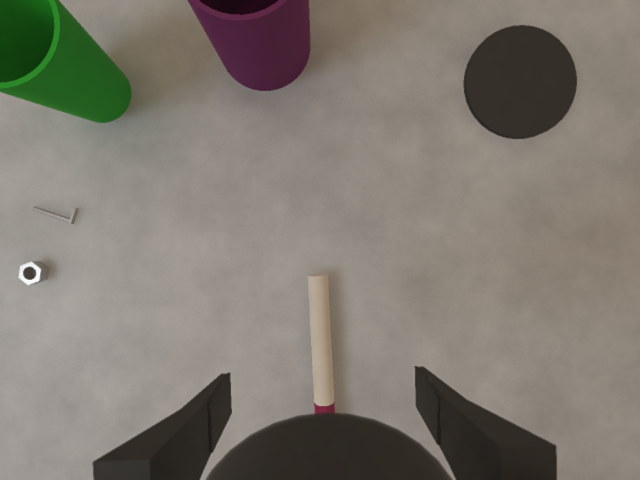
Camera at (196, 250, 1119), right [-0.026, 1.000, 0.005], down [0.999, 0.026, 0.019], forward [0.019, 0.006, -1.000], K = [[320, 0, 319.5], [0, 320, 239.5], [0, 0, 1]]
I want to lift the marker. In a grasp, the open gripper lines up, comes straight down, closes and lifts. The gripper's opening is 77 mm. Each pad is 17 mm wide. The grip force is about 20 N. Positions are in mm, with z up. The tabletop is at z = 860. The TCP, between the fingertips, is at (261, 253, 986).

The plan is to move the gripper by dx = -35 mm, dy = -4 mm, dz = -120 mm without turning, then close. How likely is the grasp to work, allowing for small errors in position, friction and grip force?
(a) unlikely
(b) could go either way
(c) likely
c

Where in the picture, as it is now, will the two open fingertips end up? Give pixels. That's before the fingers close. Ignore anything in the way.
(267, 273) and (365, 270)
